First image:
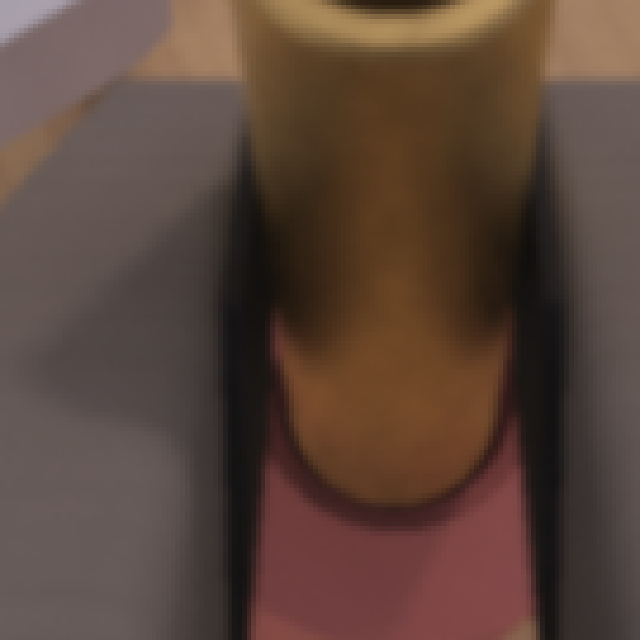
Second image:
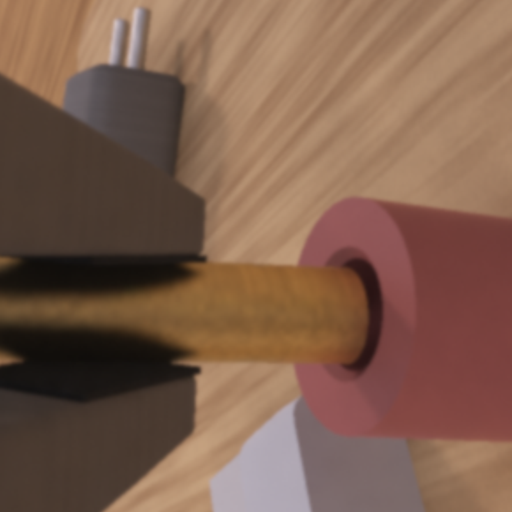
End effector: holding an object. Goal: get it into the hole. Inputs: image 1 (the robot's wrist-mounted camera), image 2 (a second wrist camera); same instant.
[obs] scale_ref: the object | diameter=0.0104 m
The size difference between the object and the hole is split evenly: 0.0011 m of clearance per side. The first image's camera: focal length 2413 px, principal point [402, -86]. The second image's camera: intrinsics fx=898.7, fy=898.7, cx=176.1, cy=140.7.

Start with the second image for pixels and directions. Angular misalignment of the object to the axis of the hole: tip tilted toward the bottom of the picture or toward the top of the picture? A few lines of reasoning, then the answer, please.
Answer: Tip at [345, 315]
30 mm back along its center line: [74, 307]
If it were straight, that would be at [80, 291]
The difference has a component of 16.6 px toward the bottom of the picture
At about 10.23 px/mm, that's 16.6 / 10.23 = 1.6 mm
Its rear end leans asin(1.6 / 30) = 3° that way, so its tip points toward the top of the picture
Answer: Up
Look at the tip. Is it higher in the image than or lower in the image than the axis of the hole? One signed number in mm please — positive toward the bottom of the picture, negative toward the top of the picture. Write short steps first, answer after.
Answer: Tip at [345, 315], hole at [345, 313]
Gap along the axis ≈ 0.6 mm
Pushed straight in, it lands at [350, 315]
Its miss has a component of 2.2 px toward the bottom of the picture
Scale that way ≈ 9.2 px/mm
Offset = 2.2 / 9.2 = 0.2 mm
Answer: 0.2
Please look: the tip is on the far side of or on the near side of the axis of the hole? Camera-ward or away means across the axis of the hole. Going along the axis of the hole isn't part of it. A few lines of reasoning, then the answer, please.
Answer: Tip at [345, 315], hole at [345, 313]
Gap along the axis ≈ 0.6 mm
Pushed straight in, it lands at [350, 315]
Its miss has a component of 5.2 px to the near side
Scale that way ≈ 4.83 px/mm
Offset = 5.2 / 4.83 = 1.1 mm
Answer: Near side
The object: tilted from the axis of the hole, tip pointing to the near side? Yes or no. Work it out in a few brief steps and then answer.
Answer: Tip at [345, 315]
30 mm back along its center line: [74, 307]
If it were straight, that would be at [80, 291]
The difference has a component of 6.0 px to the far side
At about 2.56 px/mm, that's 6.0 / 2.56 = 2.3 mm
Its rear end leans asin(2.3 / 30) = 4° that way, so its tip points to the near side
Answer: Yes
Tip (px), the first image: [393, 403]
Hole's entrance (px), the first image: [396, 384]
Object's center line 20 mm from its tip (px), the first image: [393, 283]
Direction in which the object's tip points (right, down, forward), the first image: [0.00, 0.44, 0.90]
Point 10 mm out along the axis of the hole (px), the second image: [264, 305]
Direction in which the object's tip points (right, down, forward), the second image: [0.96, 0.08, 0.27]
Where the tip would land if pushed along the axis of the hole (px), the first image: [392, 405]
